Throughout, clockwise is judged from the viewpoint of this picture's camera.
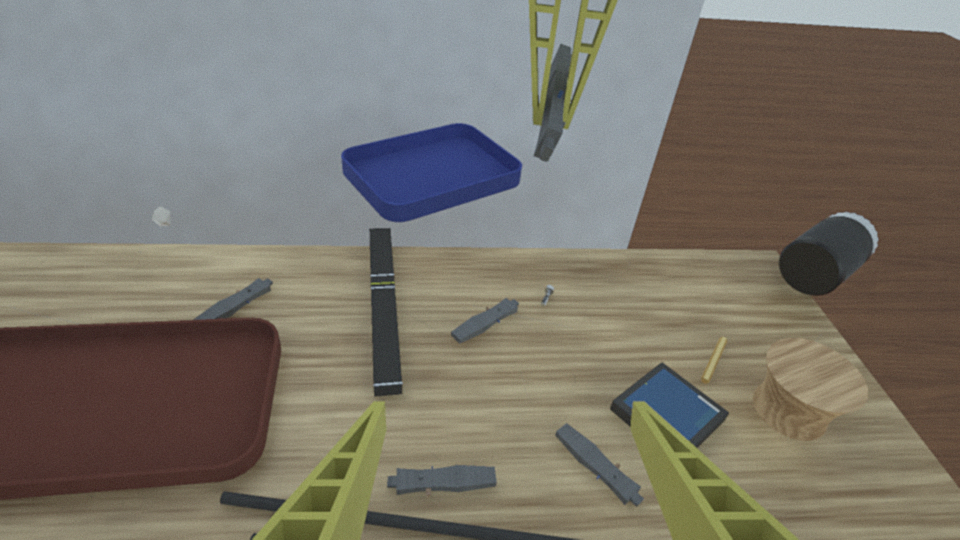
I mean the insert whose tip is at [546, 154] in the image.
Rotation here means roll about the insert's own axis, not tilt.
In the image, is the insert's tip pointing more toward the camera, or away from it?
Toward
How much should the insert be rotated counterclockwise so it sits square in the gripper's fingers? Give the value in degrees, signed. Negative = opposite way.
13.6
